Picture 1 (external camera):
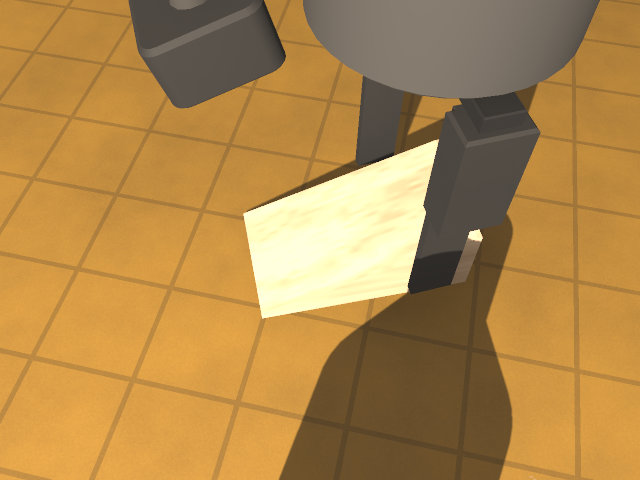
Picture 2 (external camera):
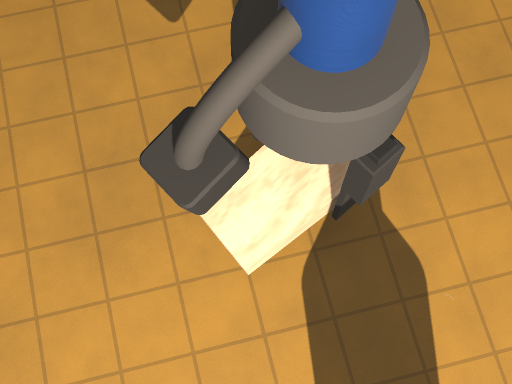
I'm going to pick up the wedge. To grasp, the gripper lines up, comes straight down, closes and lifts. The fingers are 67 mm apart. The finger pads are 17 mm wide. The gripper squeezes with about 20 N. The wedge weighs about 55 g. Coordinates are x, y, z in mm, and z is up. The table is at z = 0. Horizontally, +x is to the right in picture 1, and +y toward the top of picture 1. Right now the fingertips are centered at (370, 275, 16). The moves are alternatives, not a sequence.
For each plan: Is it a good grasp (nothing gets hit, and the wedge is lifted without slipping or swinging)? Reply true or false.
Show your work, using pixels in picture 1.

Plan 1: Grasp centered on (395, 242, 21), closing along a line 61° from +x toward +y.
Open fingertips: (437, 343) and (498, 218)
Their height above the table: 21 mm
Way in: clear.
The fingers overlap it by 13 mm from their tips.
They meet a corner or a slope.
That's too steep for friction to hold.
Answer: false

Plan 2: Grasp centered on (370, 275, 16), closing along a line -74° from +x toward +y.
Open fingertips: (375, 162) and (427, 281)
Their height above the table: 16 mm
Way in: clear.
The fingers overlap it by 14 mm from their tips.
Width at the pads: 54 mm
Once gripped, the pads press on it head-on.
Weight: about 55 g
Center of mass: (380, 229), 9 mm horizontally from the middle of where it's gripped
The pads can hold that.
Answer: true

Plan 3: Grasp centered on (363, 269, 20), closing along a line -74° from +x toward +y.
Open fingertips: (361, 165) and (412, 288)
Their height above the table: 20 mm
Way in: clear.
The fingers overlap it by 7 mm from their tips.
Width at the pads: 54 mm
Once gripped, the pads press on it about 5° from head-on.
Weight: about 55 g
Center of mass: (380, 229), 1 mm horizontally from the middle of where it's gripped
The pads can hold that.
Answer: true

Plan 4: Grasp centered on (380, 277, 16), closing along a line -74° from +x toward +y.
Open fingertips: (396, 159) and (450, 277)
Their height above the table: 16 mm
Way in: clear.
The fingers overlap it by 18 mm from their tips.
Width at the pads: 54 mm
Once gripped, the pads press on it head-on.
Weight: about 55 g
Center of mass: (380, 229), 19 mm horizontally from the middle of where it's gripped
The pads can hold that.
Answer: true

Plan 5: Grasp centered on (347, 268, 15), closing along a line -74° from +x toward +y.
Open fingertips: (327, 174) and (373, 297)
Their height above the table: 15 mm
Way in: clear.
The fingers overlap it by 6 mm from their tips.
Width at the pads: 54 mm
Once gripped, the pads press on it about 5° from head-on.
Weight: about 55 g
Center of mass: (380, 229), 14 mm horizontally from the middle of where it's gripped
The pads can hold that.
Answer: true
